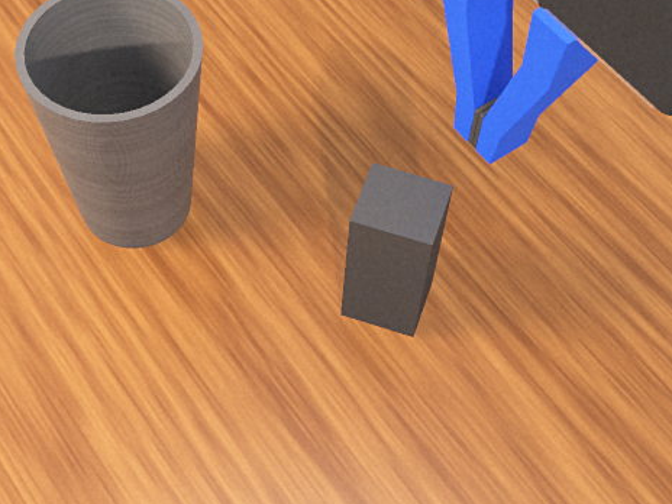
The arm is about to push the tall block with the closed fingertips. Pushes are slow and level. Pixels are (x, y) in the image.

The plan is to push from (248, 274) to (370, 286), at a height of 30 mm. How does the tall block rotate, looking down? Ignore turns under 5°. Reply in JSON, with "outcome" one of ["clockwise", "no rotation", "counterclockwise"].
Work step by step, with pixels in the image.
In the image, it goes mostly right.
The center of mass is at (393, 253). Projected to the push's height, it's at (392, 259).
The push's line passes below the center of mass.
Pushing right, below the center of mass, turns it counterclockwise.
Answer: {"outcome": "counterclockwise"}
